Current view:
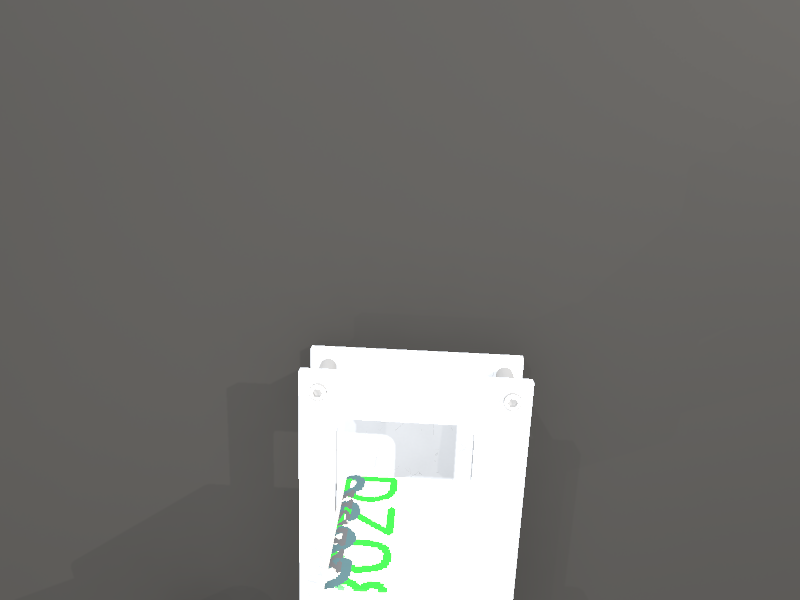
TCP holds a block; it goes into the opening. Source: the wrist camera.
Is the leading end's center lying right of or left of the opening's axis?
Right

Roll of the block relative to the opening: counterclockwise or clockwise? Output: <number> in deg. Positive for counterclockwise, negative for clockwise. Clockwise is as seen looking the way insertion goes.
+1

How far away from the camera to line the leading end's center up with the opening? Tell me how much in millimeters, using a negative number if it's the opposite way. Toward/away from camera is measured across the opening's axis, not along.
-4

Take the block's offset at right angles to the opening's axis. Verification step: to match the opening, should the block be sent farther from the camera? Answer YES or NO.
NO

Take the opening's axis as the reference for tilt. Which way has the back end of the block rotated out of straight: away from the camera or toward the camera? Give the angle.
Away from the camera, 6°

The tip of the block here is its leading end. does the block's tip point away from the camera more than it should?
no
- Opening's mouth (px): (402, 484)
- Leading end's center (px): (413, 537)
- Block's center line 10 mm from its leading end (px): (412, 566)
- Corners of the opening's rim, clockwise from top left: (336, 418), (475, 426), (466, 547), (334, 539)
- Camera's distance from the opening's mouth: 18.8 cm
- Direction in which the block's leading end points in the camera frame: [0.05, -0.36, 0.93]

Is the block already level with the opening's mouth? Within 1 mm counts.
No
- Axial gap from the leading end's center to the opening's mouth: 18 mm
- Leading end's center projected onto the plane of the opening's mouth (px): (415, 498)
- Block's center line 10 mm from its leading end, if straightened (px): (412, 562)
